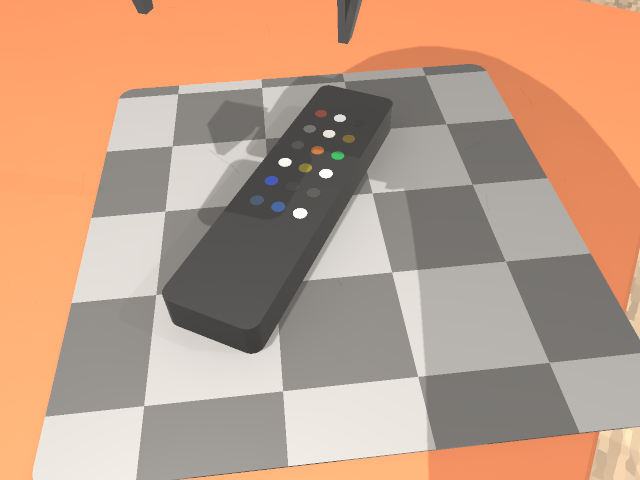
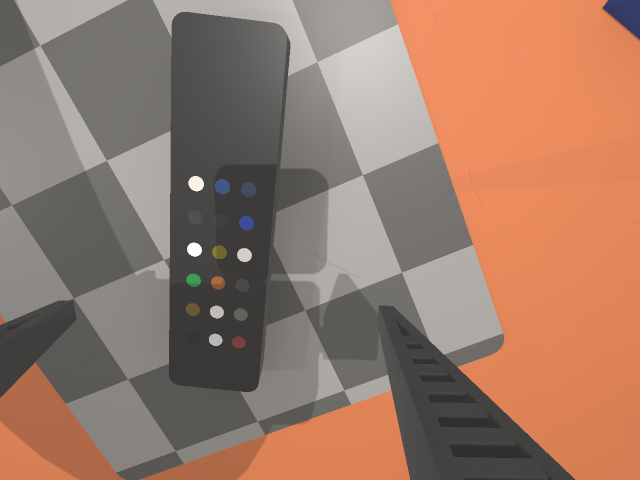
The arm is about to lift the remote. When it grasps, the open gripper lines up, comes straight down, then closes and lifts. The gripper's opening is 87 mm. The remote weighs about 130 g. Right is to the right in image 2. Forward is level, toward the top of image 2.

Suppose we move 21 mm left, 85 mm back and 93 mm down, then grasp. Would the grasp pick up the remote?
Yes

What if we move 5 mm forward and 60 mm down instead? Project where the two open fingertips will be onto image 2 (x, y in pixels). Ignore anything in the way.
(153, 232) and (360, 236)

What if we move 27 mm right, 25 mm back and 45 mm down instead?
(213, 313) and (426, 317)

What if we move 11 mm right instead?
(112, 310) and (415, 315)

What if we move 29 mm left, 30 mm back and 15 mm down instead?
(30, 367) and (283, 371)
